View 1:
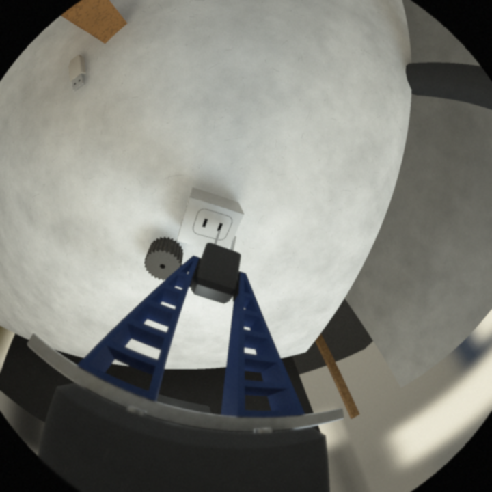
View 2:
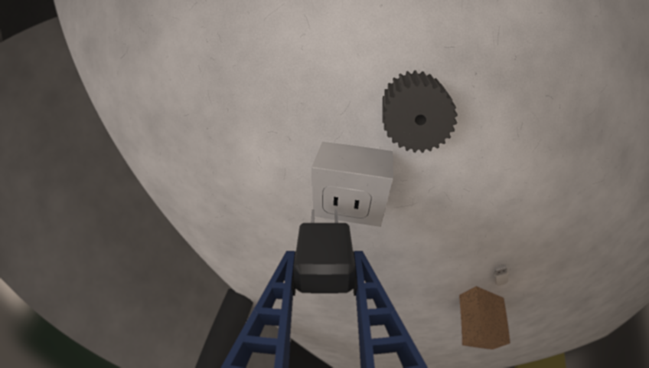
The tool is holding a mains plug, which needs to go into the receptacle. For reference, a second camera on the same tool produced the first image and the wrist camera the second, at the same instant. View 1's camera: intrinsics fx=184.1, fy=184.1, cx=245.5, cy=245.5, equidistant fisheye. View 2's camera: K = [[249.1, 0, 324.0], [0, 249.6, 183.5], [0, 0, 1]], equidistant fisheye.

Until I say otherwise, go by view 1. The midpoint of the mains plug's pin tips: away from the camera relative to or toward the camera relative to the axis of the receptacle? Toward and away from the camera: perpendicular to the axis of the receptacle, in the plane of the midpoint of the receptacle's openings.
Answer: away
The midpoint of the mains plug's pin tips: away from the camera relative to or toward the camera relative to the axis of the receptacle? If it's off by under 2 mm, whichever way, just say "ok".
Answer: away
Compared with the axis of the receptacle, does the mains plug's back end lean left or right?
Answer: left
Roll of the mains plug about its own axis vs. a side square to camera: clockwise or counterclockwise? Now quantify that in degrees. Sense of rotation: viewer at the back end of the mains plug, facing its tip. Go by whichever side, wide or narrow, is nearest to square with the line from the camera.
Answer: 7° clockwise
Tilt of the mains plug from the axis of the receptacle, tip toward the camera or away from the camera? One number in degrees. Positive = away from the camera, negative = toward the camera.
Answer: -8
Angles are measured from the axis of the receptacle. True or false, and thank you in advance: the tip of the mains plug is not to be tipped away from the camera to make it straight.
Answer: False
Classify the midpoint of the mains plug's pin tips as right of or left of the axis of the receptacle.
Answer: right
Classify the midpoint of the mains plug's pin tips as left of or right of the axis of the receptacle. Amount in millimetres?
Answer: 9.5 mm right
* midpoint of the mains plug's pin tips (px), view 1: (226,235)
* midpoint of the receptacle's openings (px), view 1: (212,225)
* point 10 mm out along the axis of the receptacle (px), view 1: (213,231)
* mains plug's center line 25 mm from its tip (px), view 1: (220,259)
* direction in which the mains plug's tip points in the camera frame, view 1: [0.09, -0.67, 0.74]
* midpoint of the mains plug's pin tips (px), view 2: (324,213)
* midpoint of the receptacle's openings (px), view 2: (346,203)
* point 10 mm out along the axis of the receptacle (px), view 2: (343,215)
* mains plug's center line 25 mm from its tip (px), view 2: (324,241)
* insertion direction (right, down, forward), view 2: [0.20, -0.63, 0.75]
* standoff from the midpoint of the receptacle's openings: 11.4 mm
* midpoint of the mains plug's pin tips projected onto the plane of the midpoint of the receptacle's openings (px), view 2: (328,200)
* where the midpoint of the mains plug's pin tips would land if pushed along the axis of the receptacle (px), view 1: (224,229)
